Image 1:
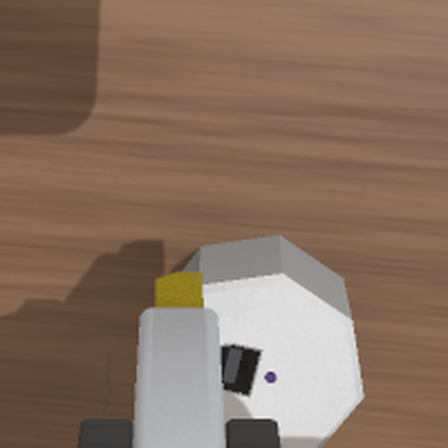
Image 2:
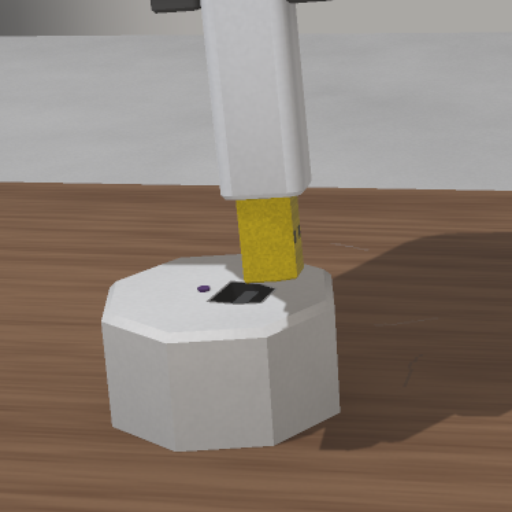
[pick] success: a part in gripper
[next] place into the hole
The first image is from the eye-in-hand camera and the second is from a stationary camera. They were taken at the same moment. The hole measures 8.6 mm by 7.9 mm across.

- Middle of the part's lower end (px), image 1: [179, 293]
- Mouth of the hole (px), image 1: [232, 368]
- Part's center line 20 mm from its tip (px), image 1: [179, 366]
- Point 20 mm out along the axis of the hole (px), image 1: [231, 431]
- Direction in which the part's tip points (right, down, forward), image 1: [0.00, -0.35, 0.94]
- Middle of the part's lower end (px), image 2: [275, 275]
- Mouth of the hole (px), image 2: [244, 293]
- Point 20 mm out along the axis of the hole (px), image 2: [235, 167]
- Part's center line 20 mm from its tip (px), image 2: [261, 134]
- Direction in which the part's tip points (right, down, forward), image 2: [0.08, 0.97, 0.25]
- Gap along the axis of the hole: 10 mm
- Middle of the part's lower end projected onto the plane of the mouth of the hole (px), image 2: [279, 339]
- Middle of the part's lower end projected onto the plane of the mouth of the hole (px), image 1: [182, 269]

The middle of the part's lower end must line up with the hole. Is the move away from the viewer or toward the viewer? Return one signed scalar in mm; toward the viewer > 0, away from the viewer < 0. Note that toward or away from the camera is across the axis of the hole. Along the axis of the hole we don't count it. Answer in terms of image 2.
-19

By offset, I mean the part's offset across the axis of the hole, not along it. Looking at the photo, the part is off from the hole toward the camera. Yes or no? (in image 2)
Yes

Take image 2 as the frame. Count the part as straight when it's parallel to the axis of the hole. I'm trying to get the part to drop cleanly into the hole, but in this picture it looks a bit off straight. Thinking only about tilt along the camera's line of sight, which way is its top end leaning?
Away from the camera

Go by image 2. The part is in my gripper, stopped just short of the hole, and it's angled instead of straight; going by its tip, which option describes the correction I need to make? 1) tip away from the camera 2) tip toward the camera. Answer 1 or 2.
1

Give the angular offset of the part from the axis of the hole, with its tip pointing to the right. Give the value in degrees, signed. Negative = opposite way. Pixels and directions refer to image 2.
2

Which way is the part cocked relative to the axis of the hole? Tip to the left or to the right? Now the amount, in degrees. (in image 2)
2 degrees right

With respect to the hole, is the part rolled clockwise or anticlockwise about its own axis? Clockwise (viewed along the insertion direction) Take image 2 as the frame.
Anticlockwise

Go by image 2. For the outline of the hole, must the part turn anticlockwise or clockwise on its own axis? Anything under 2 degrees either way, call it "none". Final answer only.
Clockwise

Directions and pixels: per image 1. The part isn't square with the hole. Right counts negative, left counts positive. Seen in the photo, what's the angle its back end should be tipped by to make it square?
3°

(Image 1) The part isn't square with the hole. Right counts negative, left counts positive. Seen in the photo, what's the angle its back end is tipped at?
-3°
